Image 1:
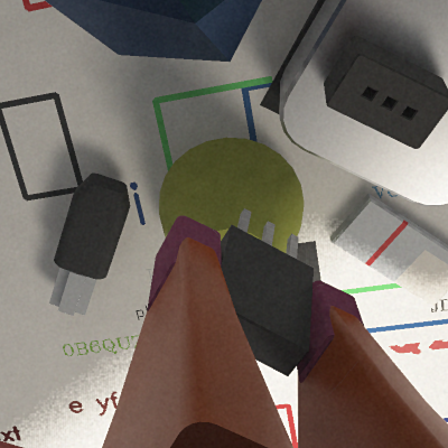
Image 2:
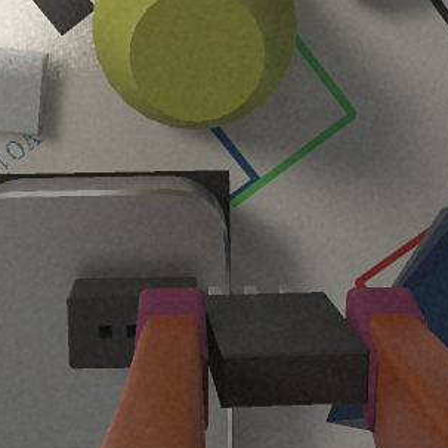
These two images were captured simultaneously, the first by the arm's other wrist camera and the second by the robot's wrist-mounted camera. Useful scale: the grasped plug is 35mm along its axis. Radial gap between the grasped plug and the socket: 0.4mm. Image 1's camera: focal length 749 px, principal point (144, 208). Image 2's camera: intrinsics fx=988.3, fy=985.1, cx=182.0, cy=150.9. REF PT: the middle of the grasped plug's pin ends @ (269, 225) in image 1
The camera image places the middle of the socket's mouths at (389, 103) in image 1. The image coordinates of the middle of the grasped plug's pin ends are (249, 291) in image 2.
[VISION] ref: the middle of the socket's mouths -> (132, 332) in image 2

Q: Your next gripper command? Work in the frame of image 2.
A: Tilt the grasped plug's tail end 4.7° left, pivoting on its tip. Move the grasped plug 18.8 mm left and 19.4 mm to the far side. Then push it straight in.
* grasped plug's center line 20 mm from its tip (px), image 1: (259, 284)
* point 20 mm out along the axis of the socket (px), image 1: (401, 142)
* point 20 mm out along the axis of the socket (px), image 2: (126, 369)
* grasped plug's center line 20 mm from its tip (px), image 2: (273, 335)
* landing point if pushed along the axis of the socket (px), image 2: (235, 231)
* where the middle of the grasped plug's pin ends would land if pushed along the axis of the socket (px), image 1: (271, 134)
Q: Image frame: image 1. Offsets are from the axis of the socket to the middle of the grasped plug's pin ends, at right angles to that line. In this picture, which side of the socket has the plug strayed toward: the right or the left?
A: It has strayed toward the left.
